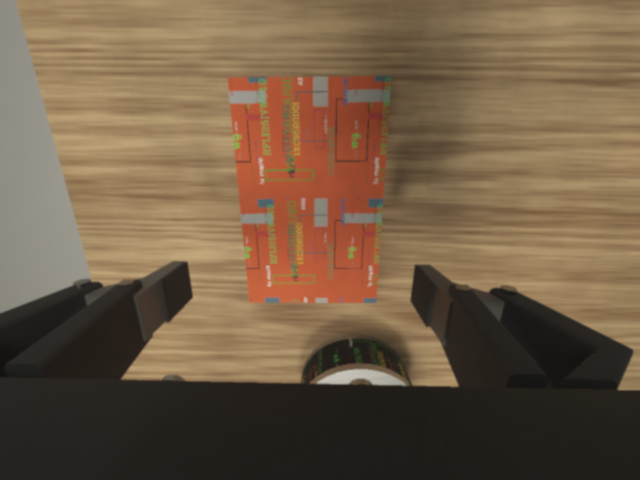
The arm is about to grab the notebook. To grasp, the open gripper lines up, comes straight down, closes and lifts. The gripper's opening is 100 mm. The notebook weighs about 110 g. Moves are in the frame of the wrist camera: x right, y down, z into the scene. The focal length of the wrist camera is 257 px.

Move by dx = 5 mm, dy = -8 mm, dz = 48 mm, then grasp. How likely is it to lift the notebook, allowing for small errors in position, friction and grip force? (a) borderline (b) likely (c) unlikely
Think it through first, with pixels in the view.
Open fingertips: [235, 255] and [392, 257]
Their height above the table: 15 mm
Way in: clear.
Between the pads: nothing. They close 4 mm short of it.
Answer: c
